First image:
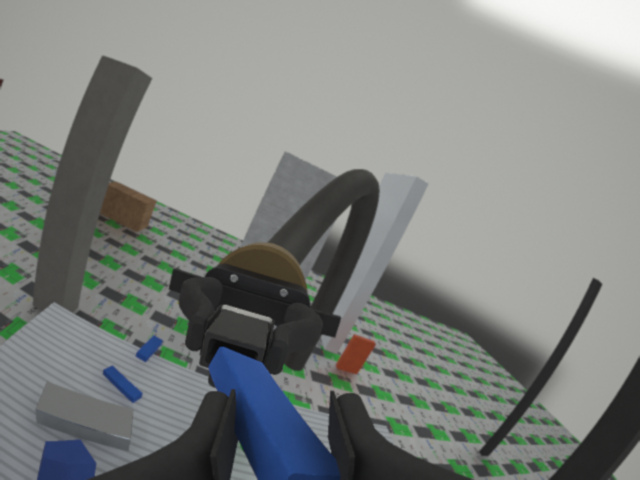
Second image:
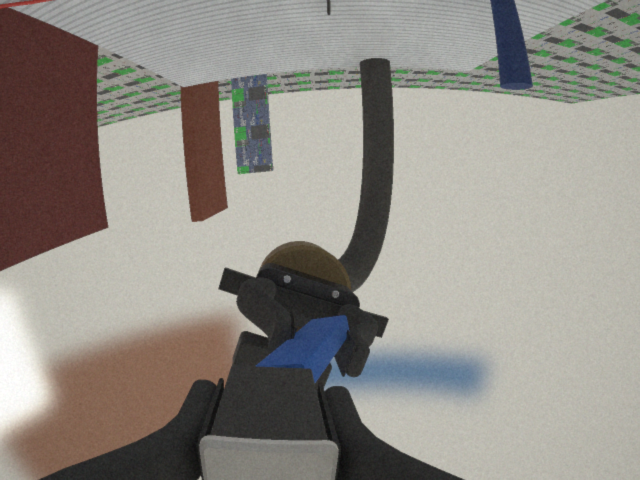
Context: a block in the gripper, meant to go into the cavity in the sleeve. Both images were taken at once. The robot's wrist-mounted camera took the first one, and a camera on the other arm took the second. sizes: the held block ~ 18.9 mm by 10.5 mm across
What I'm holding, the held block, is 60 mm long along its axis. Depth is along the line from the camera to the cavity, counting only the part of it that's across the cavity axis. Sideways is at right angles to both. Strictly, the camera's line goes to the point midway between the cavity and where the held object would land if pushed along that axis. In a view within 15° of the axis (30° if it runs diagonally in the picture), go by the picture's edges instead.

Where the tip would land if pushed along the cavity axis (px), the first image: (239, 356)
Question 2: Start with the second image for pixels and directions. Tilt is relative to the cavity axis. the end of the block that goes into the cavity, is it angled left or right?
left
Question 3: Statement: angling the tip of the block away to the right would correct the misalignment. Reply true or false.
true
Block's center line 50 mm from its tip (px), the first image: (293, 462)
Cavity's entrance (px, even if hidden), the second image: (270, 389)
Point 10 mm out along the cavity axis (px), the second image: (271, 374)
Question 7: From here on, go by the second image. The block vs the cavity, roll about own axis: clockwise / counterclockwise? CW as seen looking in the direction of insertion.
Clockwise
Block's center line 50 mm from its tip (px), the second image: (324, 333)
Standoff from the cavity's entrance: 9.6 mm
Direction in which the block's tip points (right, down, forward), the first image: [-0.48, -0.16, 0.86]
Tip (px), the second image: (281, 379)
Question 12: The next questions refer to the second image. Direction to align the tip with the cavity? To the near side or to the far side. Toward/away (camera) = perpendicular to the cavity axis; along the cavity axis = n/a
Near side
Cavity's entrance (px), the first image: (231, 357)
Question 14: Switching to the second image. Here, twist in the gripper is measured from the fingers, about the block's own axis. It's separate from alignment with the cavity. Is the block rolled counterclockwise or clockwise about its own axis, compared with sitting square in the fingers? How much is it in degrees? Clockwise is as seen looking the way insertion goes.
Clockwise, 33°
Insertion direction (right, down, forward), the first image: [-0.10, -0.03, 0.99]
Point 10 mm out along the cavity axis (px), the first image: (226, 367)
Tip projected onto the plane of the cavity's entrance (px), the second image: (281, 393)
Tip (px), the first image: (236, 366)
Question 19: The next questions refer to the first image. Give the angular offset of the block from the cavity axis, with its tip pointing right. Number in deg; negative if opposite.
-24
